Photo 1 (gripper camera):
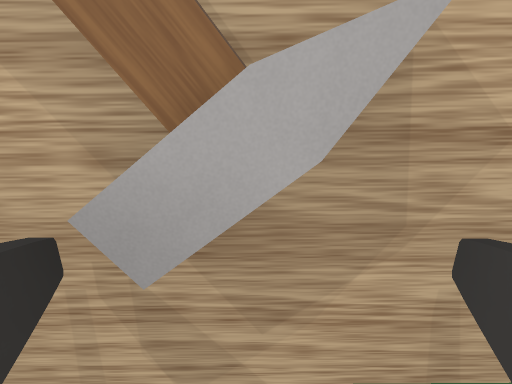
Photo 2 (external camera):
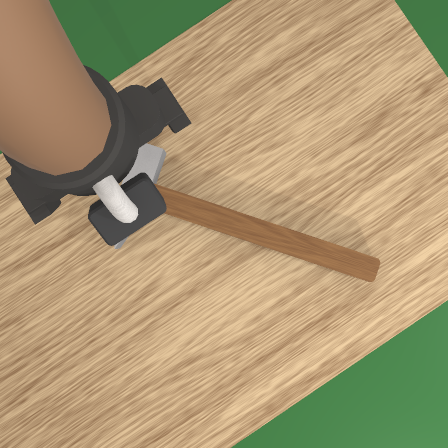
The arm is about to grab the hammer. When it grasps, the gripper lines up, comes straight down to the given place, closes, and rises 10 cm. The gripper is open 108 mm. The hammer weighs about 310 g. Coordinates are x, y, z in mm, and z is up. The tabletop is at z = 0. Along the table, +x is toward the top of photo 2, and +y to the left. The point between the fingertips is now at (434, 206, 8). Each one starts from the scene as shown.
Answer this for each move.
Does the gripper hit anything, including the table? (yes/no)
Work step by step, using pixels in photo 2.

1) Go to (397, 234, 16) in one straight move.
Path of the gripper's tip: (112, 160) to (76, 204)
Height above the table: 8 mm to 16 mm
After 18 mm, a finger hits the hammer at (159, 148).
Answer: yes

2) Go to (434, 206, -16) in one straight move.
Path of the gripper's tip: (112, 160) to (118, 164)
Height above the table: 8 mm to -16 mm
After 9 mm, a finger hits the table at (52, 195).
Answer: yes
